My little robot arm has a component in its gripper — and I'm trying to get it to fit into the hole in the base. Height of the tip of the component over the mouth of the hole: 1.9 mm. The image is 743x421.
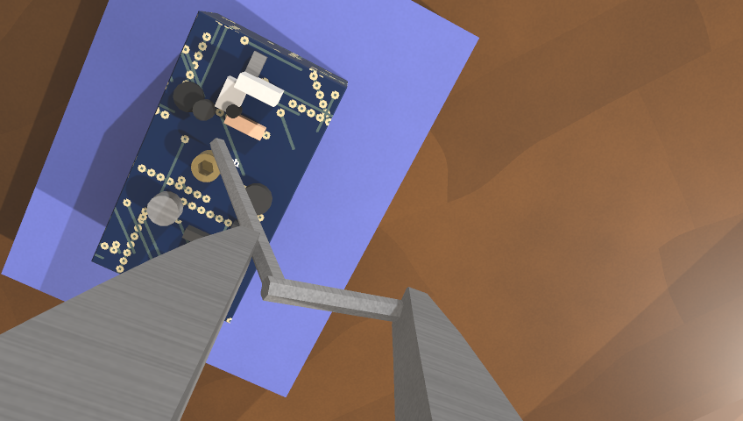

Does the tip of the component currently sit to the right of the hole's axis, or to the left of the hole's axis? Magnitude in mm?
Right, 3.6 mm
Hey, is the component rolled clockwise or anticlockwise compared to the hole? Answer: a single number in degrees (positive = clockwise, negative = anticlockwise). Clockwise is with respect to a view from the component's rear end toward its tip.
-6
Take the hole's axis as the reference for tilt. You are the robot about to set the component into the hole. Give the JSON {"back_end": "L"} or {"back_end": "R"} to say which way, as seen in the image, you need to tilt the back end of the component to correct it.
{"back_end": "L"}
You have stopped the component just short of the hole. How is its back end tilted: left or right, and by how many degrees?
Right, 18°
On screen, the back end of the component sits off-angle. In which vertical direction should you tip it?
Up
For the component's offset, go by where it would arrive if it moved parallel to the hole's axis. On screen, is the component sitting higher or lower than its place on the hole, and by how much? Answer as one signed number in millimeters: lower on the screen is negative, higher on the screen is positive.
+5.9 mm
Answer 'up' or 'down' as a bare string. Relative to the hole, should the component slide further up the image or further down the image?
down
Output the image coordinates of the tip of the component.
(217, 144)
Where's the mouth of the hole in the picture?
(205, 168)
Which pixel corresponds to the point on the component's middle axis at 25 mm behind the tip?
(235, 187)
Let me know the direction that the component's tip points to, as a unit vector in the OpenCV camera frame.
[-0.34, -0.43, 0.84]
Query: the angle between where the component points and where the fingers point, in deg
22°
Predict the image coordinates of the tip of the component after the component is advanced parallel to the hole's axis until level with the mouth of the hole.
(219, 143)
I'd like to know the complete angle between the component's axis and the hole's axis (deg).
22°
